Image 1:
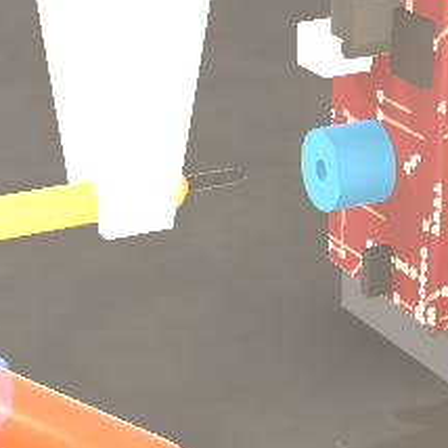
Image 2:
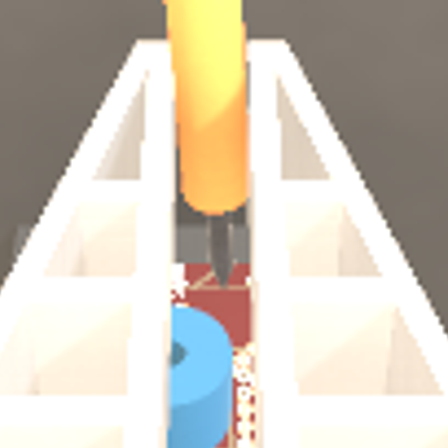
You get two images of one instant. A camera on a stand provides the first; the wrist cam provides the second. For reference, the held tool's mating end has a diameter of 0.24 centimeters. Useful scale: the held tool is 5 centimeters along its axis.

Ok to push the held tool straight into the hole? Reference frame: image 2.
No. Tilt the held tool's tail end 3 degrees to the right, pivoting on its tip. Shift the held tool 5.7 mm to the left. Then slide it straight in.

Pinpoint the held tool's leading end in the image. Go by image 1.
(251, 172)

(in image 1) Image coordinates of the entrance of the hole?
(320, 170)

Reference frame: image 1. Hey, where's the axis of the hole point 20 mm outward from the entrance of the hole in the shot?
(207, 190)

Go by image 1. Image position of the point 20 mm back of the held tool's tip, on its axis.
(141, 192)

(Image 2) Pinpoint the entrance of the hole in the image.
(169, 353)

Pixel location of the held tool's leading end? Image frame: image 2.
(223, 288)

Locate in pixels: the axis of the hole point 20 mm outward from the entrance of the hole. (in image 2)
(165, 217)

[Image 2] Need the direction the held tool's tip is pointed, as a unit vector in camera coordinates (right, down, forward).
[0.05, 0.79, 0.60]

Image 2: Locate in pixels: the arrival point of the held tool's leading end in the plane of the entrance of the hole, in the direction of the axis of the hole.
(223, 349)

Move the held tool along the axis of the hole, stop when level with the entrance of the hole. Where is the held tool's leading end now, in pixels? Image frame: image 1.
(303, 163)
